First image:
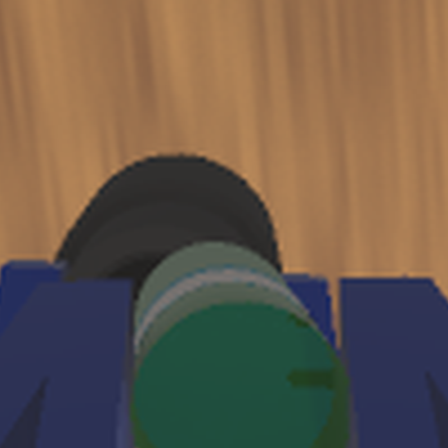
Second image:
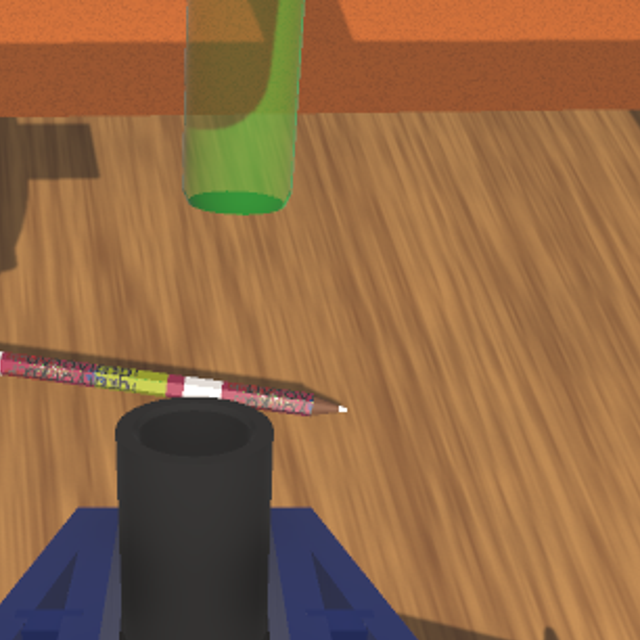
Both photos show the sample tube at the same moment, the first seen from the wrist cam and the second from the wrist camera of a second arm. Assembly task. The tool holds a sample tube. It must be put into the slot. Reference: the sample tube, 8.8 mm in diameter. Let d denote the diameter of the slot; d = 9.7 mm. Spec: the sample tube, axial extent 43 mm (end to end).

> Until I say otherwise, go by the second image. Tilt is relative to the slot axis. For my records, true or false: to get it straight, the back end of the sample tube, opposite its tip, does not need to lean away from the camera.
True

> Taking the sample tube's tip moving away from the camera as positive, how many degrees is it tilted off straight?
-1.9°

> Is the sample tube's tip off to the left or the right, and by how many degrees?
The left, 1.7°

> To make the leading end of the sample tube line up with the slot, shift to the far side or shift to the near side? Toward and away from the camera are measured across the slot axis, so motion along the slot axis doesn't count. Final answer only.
near side

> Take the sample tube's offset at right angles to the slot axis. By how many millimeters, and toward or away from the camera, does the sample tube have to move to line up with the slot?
3.3 mm toward the camera.
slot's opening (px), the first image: [159, 335]
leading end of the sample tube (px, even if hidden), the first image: [214, 320]
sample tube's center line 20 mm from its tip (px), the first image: [224, 356]
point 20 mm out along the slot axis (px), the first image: [149, 380]
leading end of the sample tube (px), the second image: [236, 202]
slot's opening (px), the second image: [194, 428]
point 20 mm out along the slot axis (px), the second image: [194, 193]
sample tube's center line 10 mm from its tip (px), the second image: [242, 69]
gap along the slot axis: 18.4 mm
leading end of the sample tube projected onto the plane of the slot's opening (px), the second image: [232, 412]
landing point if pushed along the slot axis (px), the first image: [216, 286]
